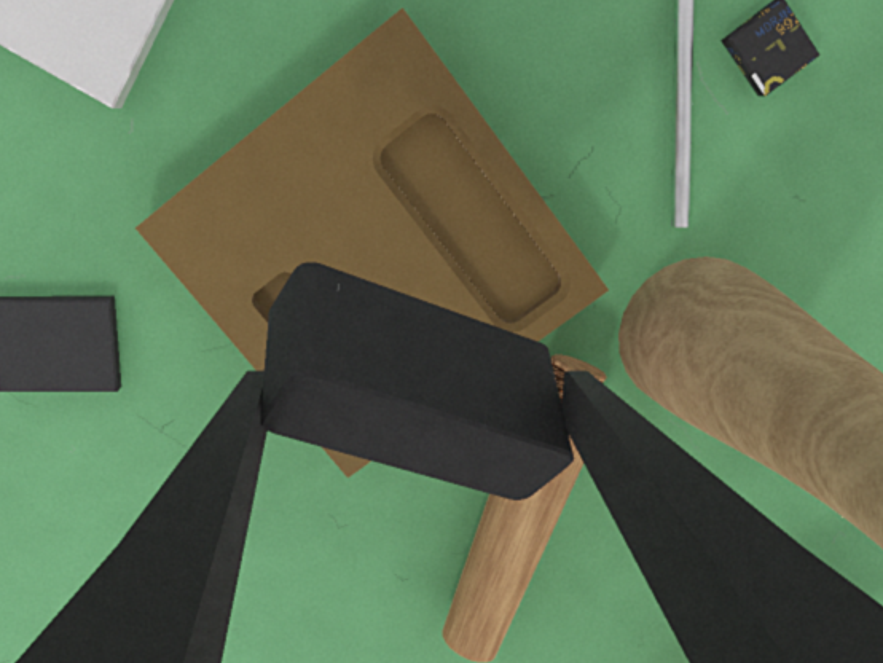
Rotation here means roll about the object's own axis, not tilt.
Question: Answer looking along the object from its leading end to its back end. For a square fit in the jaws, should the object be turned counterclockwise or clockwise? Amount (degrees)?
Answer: clockwise, 27°

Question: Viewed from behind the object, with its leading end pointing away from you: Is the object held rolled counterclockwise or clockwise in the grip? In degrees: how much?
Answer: clockwise, 27°

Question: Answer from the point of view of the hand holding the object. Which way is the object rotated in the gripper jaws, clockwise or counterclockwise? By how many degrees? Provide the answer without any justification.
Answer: clockwise, 27°

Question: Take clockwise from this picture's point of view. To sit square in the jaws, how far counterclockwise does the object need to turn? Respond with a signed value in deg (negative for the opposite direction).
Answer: 27
